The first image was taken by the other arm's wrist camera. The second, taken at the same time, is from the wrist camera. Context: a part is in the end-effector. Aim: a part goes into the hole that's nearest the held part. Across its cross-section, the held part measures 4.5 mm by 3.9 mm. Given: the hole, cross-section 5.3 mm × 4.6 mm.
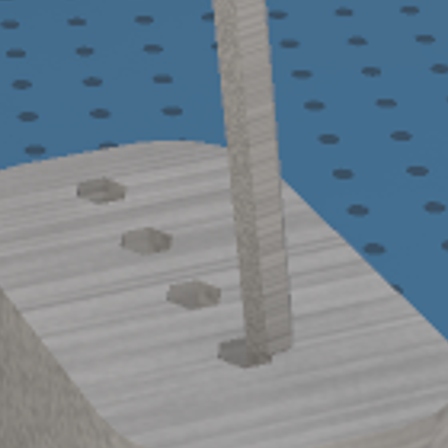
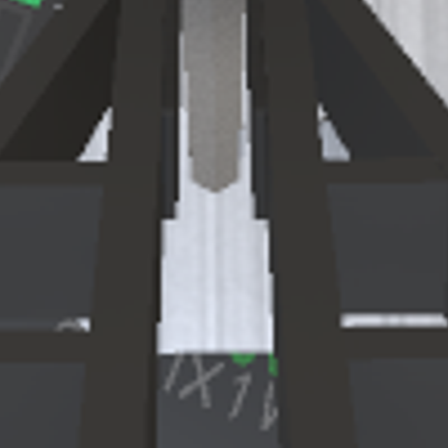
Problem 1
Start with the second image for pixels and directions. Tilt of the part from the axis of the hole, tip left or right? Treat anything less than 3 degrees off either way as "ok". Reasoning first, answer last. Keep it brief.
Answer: Tip at (214, 167)
30 mm back along its center line: (213, 64)
If it were straight, that would be at (205, 129)
The difference has a component of 8.2 px right
At about 14.85 px/mm, that's 8.2 / 14.85 = 0.6 mm
Its rear end leans asin(0.6 / 30) = 1° that way, so its tip points left
Answer: ok
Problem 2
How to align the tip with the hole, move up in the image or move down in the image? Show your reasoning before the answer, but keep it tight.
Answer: Tip at (214, 167), hole at (216, 140)
Gap along the axis ≈ 0.4 mm
Pushed straight in, it lands at (214, 168)
Its miss has a component of 28.2 px down in the image
Scale that way ≈ 12.26 px/mm
Offset = 28.2 / 12.26 = 2.3 mm
Answer: Up
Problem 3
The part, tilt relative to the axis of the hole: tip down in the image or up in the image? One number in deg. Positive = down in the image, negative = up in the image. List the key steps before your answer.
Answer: Tip at (214, 167)
30 mm back along its center line: (213, 64)
If it were straight, that would be at (205, 129)
The difference has a component of 64.9 px up in the image
At about 14.76 px/mm, that's 64.9 / 14.76 = 4.4 mm
Its rear end leans asin(4.4 / 30) = 8° that way, so its tip points down in the image
Answer: 8
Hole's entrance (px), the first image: (245, 352)
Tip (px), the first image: (270, 343)
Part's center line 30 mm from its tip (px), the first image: (242, 29)
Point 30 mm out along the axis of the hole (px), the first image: (268, 29)
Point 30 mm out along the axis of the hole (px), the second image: (207, 95)
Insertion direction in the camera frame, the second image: [0.02, 0.17, 0.99]
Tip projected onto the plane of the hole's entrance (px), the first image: (270, 347)
